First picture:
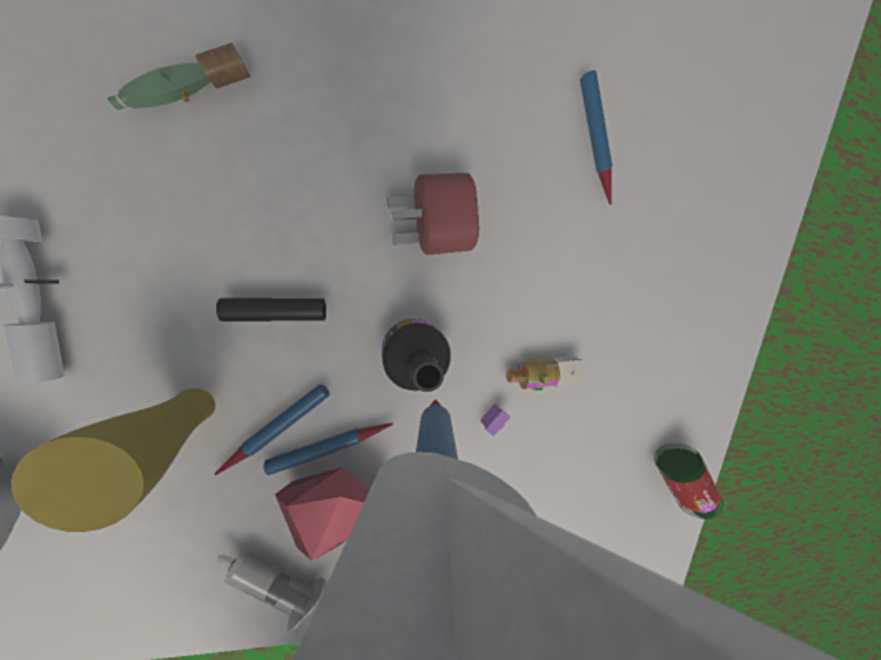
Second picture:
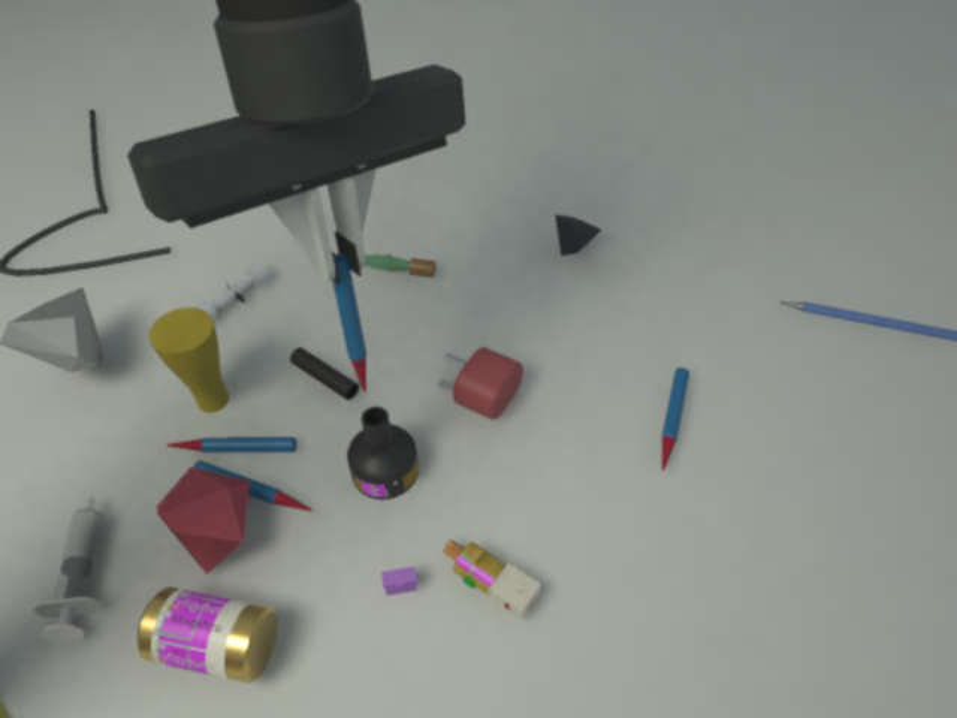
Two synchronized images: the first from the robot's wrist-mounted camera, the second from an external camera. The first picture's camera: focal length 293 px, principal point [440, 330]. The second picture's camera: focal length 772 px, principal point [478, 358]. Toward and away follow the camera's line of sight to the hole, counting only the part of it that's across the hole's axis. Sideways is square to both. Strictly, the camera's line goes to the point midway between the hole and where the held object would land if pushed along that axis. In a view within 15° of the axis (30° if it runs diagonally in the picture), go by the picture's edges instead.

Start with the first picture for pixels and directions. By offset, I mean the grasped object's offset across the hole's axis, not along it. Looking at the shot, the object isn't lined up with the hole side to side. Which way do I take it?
Right

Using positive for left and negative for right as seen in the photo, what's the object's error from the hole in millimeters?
+2.5 mm

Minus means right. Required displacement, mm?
-2.5 mm

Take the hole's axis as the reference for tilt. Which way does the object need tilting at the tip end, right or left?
Left

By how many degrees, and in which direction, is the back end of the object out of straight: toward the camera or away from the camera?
13°, toward the camera

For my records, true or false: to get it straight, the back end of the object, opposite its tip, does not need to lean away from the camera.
False

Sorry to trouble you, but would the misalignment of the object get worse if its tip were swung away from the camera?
Yes
